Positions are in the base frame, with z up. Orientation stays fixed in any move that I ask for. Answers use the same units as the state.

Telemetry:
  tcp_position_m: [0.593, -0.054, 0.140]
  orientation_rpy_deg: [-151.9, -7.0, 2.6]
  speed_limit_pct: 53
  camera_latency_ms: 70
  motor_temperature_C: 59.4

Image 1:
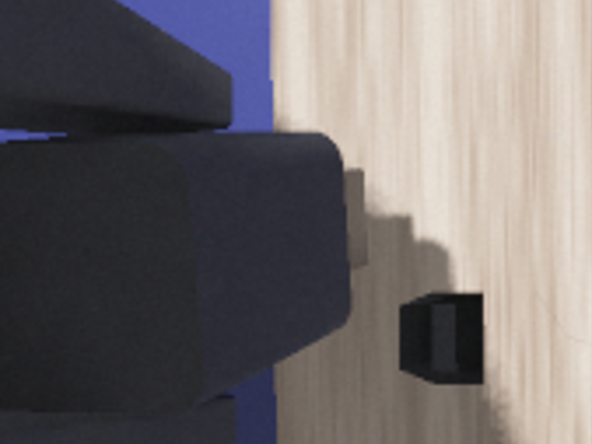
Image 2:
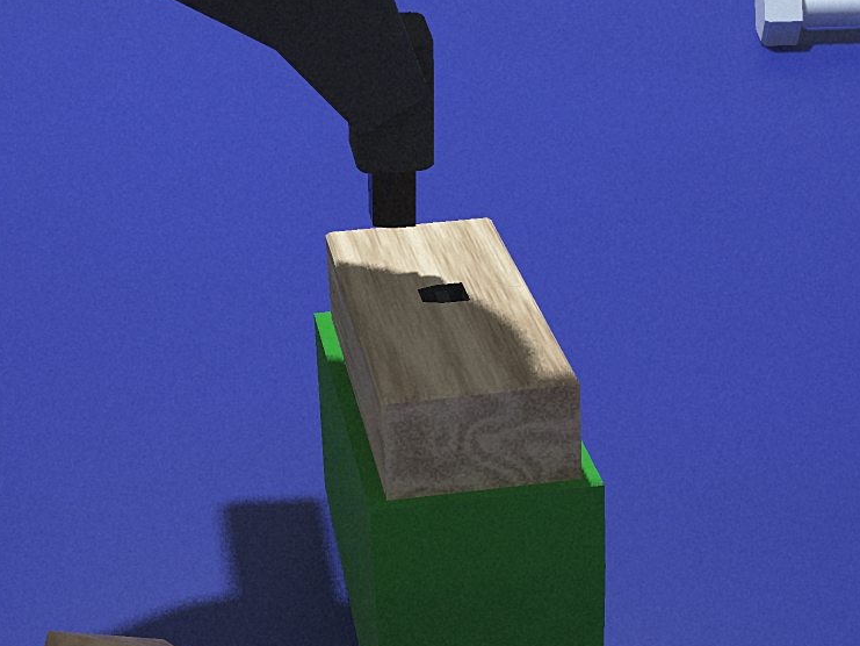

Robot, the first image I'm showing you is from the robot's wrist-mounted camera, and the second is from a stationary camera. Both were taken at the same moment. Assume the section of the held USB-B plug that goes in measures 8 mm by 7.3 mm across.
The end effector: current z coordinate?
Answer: 0.140
